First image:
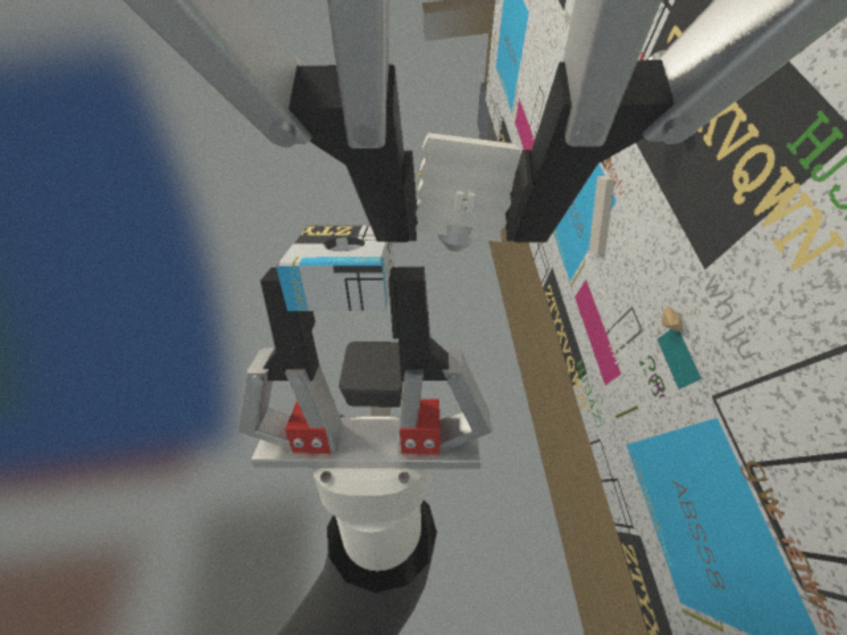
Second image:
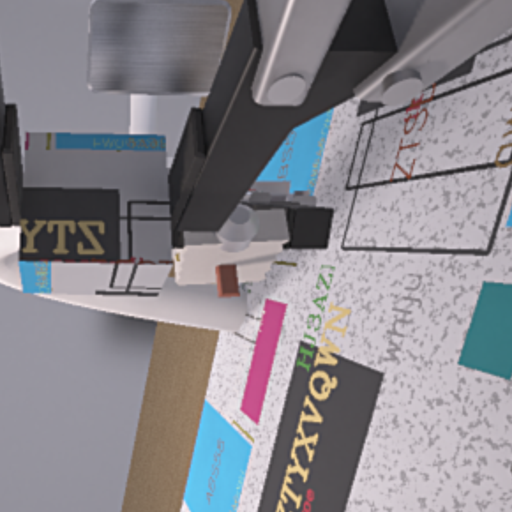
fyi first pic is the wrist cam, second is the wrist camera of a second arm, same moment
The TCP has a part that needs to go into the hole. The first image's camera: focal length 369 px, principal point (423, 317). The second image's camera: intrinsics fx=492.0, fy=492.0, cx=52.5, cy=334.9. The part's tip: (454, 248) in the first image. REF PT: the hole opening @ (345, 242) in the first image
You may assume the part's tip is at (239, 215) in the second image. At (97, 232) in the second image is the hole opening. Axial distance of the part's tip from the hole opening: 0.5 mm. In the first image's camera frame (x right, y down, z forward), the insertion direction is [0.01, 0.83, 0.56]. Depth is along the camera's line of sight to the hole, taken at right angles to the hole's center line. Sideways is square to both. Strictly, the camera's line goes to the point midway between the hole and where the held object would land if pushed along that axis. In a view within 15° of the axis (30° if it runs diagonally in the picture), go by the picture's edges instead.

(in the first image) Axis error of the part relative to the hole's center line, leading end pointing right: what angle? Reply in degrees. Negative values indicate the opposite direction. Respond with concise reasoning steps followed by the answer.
Leading end at (454, 248)
20 mm back along its center line: (466, 179)
If it were straight, that would be at (456, 178)
The difference has a component of 9.3 px right
At about 3.67 px/mm, that's 9.3 / 3.67 = 2.5 mm
Its back end leans asin(2.5 / 20) = 7° that way, so its leading end points left
Answer: -7
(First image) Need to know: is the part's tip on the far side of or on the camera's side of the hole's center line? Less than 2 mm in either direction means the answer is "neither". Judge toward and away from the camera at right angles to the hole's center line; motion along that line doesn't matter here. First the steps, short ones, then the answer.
The first image: leading end at (454, 248), hole at (345, 242)
The second image: leading end at (239, 215), hole at (97, 232)
Let g be the gap along the axis, d the offset away from the first image's camera, and s the offset to the right in the first image
s ≈ 33.5 mm
In the first image it looks -4.7 mm out along the axis: 0.93 g + 0.36 d - 0.05 s = -4.7
In the second image it looks -8.7 mm out along the axis: 0.52 g + 0.85 d - 0.04 s = -8.7
Solving: g = 0.1 mm, d = -8.7 mm
Answer: camera's side
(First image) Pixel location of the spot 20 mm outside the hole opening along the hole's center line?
(335, 176)
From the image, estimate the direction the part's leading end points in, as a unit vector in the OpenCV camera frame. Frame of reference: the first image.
[-0.11, 0.82, 0.55]
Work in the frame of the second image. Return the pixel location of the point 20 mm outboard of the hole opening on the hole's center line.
(91, 270)
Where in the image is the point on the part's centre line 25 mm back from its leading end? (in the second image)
(220, 263)
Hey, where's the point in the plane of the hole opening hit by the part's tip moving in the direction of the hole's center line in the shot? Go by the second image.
(240, 214)
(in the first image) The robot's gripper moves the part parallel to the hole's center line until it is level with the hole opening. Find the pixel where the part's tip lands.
(454, 249)
